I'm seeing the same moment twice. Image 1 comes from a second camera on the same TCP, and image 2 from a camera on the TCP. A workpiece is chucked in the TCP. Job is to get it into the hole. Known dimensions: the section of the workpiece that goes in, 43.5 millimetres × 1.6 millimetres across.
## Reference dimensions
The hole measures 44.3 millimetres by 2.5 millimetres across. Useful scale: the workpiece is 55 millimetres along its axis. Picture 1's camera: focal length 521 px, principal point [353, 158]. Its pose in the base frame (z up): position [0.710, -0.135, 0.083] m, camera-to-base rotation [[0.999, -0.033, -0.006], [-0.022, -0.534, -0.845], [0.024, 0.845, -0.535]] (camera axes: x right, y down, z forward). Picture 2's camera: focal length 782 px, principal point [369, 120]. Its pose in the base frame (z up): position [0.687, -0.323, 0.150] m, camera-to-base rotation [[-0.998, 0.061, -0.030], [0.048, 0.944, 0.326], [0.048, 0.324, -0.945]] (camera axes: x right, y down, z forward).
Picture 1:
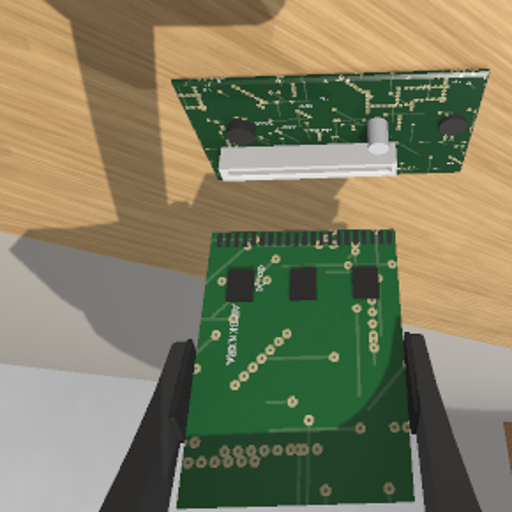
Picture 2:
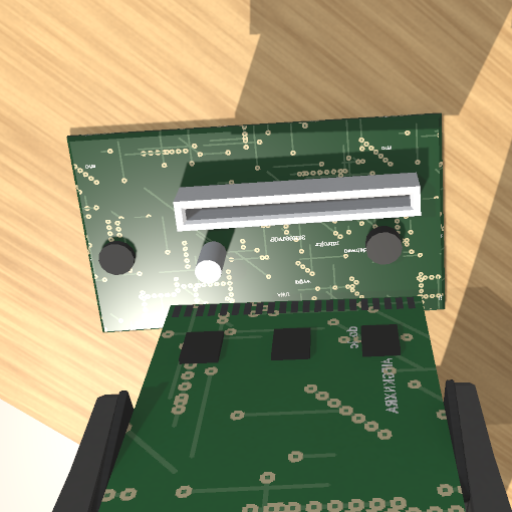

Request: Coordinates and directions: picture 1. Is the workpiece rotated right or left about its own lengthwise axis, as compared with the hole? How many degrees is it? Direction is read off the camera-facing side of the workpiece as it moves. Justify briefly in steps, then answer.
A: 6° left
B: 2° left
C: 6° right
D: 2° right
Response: Across its leading end, its midline runs from [214, 233] to [393, 230]
Matched to the hole, that would run from [214, 234] to [393, 228]
So it's rolled about 2° right
So: D
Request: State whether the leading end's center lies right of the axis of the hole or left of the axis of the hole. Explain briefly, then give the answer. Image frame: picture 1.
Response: Leading end at [304, 231], hole at [308, 172]
Gap along the axis ≈ 21.3 mm
Pushed straight in, it lands at [306, 156]
Its miss has a component of 3.0 px left
Scale that way ≈ 3.74 px/mm
Offset = 3.0 / 3.74 = 0.8 mm
So: Left
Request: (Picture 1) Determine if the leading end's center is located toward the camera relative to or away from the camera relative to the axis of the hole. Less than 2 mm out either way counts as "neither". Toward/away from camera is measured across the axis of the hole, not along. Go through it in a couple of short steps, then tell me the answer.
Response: Picture 1: leading end at [304, 231], hole at [308, 172]
Picture 2: leading end at [296, 303], hole at [298, 208]
Let g be the gap along the axis, d the offset away from picture 1's camera, and s the offset to the right in picture 1
s ≈ -0.8 mm
In picture 1 it looks 14.1 mm out along the axis: 0.86 g + 0.51 d = 14.1
In picture 2 it looks 16.4 mm out along the axis: 0.43 g - 0.9 d + 0.04 s = 16.4
Solving: g = 21.2 mm, d = -8.1 mm
So: Toward
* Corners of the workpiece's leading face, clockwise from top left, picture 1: [213, 231], [393, 228], [393, 231], [214, 234]
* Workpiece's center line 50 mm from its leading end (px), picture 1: [297, 475]
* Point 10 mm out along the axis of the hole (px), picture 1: [307, 205]
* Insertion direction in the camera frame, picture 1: [-0.02, -0.84, 0.53]
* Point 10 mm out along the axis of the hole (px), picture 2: [296, 232]
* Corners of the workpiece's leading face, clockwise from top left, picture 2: [172, 304], [419, 295], [419, 303], [173, 312]
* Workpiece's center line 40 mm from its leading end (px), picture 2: [284, 477]
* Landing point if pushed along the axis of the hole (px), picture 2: [301, 245]
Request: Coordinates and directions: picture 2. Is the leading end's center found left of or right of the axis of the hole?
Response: Right
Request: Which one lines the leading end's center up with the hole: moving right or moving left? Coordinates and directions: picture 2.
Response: Left
